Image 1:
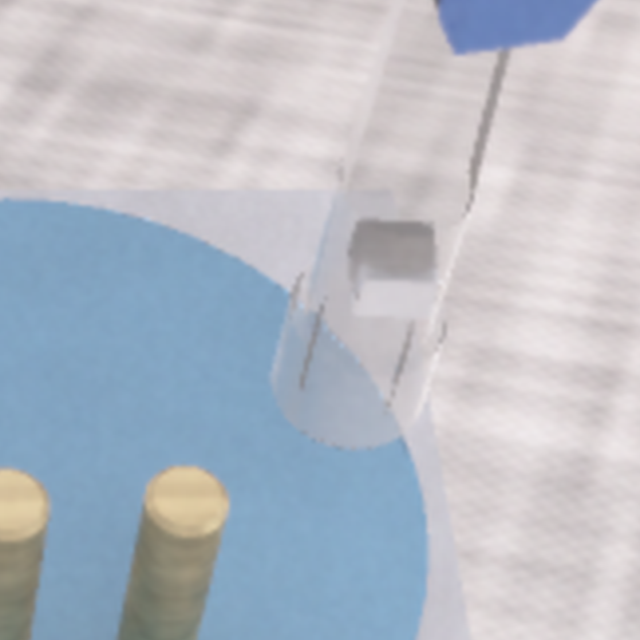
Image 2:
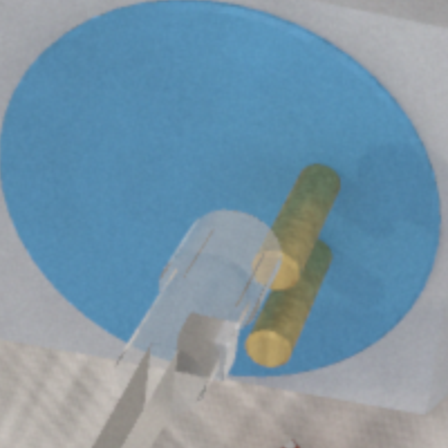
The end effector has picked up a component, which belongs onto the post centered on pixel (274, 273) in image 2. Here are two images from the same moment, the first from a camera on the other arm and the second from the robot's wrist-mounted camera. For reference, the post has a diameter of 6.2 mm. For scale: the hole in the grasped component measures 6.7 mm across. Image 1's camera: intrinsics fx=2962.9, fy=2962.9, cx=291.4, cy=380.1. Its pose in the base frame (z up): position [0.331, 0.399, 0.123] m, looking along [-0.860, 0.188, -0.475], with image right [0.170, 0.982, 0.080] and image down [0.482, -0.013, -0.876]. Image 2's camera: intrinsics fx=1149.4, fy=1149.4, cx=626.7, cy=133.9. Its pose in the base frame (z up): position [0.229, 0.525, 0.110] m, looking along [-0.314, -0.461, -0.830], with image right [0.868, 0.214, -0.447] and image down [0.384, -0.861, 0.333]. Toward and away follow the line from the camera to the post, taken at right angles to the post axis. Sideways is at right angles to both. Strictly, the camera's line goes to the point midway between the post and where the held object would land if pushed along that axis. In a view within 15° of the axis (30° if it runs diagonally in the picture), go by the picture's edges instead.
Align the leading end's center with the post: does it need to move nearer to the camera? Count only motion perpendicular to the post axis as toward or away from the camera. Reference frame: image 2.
no

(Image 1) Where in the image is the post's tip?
(187, 496)

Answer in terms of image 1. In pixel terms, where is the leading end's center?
(346, 387)

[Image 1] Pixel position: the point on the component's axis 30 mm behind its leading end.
(426, 112)

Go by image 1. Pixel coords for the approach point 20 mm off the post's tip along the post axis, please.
(223, 333)

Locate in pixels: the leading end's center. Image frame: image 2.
(235, 248)

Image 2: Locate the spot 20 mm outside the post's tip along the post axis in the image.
(222, 375)

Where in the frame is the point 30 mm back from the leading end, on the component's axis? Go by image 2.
(133, 427)

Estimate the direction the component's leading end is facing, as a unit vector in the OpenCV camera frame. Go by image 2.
[0.01, -0.47, 0.88]

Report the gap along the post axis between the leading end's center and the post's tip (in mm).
10.2 mm

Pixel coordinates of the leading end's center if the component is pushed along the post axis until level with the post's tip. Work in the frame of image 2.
(261, 202)

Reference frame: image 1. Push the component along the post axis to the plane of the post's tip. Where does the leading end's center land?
(324, 467)

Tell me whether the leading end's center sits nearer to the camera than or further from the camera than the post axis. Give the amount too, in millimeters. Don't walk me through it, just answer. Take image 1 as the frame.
further, 5.4 mm

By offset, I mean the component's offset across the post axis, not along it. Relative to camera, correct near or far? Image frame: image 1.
Near
